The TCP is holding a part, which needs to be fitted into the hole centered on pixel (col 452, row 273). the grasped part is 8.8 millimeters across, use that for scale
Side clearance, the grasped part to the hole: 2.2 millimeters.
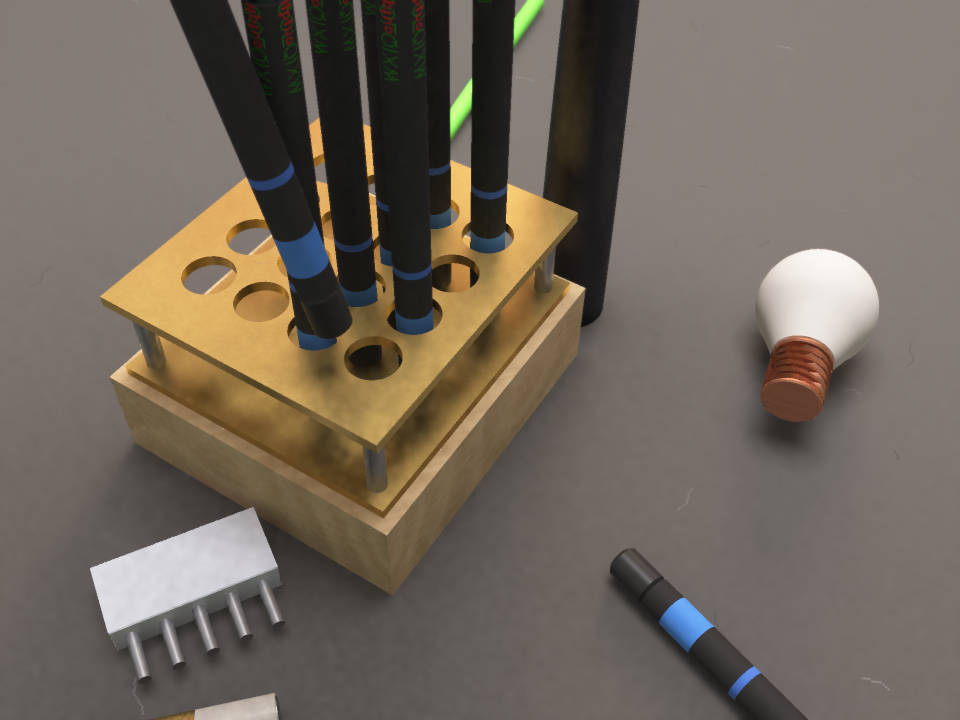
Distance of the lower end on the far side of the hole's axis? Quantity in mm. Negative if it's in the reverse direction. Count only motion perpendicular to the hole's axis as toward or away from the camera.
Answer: -27.2

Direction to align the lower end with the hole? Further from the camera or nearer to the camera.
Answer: further

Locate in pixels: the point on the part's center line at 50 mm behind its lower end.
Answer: [254, 134]

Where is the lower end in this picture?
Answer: [334, 327]

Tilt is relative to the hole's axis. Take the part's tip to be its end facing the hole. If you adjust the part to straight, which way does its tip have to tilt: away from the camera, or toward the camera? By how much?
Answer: Away from the camera, 4 degrees

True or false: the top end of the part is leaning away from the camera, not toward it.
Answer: True

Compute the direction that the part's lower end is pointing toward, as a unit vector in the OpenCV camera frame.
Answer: [0.19, 0.68, 0.71]

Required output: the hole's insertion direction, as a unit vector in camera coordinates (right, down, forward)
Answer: [-0.01, 0.66, 0.75]

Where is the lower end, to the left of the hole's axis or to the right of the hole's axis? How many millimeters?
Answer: left, 27.6 mm

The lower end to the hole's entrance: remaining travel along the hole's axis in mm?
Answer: 12.4 mm

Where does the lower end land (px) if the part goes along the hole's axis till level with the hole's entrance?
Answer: [338, 364]

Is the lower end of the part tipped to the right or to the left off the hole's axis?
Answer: right

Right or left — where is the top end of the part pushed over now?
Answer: It is pushed over to the left.
